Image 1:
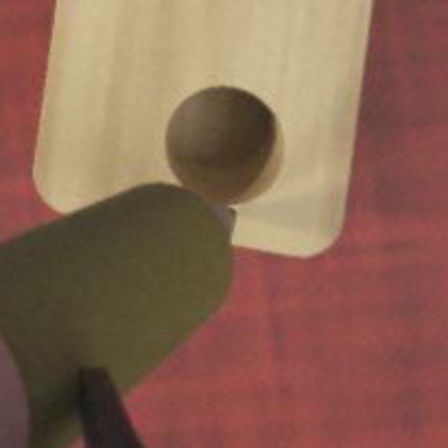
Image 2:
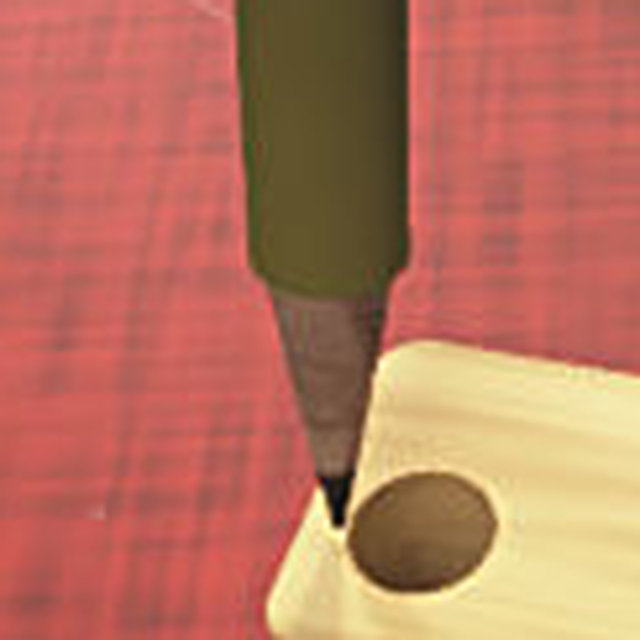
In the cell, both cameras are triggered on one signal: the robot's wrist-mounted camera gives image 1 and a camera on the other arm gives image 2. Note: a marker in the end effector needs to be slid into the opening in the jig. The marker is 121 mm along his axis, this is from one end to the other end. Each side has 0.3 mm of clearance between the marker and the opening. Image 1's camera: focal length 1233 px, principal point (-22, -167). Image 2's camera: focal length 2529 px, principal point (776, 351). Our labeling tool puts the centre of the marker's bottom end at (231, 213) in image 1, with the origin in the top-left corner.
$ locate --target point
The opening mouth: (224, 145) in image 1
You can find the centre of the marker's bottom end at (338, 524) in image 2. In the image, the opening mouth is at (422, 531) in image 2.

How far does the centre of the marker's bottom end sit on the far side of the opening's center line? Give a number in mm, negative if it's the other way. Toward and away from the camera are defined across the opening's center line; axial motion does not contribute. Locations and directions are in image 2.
+3.5
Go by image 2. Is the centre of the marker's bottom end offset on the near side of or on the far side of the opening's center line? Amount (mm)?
Far side, 3.5 mm
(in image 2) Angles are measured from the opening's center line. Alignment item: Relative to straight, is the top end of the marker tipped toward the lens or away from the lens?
The top end is tipped 11° away from the lens.
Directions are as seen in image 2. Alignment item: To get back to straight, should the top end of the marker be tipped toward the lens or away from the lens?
The top end should be tipped 11° toward the lens.
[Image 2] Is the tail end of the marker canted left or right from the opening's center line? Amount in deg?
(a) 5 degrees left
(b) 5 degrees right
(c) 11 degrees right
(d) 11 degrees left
c
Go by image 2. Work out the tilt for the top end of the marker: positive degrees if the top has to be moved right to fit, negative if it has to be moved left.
-11°
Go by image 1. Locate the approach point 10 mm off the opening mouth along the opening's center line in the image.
(227, 158)
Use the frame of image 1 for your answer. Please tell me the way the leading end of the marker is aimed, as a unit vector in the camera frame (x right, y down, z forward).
[0.40, 0.14, 0.91]
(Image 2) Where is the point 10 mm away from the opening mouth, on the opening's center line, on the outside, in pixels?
(409, 483)
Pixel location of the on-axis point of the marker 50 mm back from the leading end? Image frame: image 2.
(327, 180)
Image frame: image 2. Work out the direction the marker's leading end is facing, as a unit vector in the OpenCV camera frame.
[-0.08, 0.80, 0.59]
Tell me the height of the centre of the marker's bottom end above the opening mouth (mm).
1.6 mm
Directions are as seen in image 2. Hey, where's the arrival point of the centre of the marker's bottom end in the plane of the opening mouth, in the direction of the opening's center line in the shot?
(340, 532)
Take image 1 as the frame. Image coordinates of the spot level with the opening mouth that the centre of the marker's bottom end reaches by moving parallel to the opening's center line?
(230, 210)
